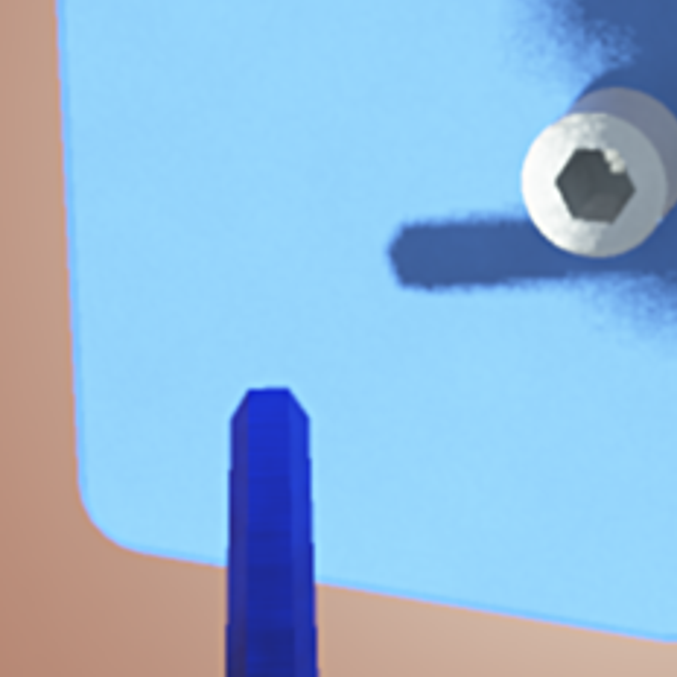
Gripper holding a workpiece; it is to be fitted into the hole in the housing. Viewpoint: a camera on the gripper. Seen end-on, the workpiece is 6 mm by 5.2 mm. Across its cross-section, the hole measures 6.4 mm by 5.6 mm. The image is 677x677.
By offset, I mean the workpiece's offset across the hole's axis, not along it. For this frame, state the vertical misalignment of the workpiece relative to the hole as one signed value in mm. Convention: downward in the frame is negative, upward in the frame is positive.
-15.5 mm
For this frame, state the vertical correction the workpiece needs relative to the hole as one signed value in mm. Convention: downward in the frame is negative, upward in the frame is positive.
+15.5 mm
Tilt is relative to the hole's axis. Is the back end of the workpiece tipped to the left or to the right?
right
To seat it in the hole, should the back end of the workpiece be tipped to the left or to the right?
left
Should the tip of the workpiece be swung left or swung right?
It should be swung right.
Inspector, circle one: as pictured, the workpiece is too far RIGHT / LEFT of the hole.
Left
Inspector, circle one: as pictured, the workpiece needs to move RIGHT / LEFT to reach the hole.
Right
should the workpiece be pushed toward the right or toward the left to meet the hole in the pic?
toward the right
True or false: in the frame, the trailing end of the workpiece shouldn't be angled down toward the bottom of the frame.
True
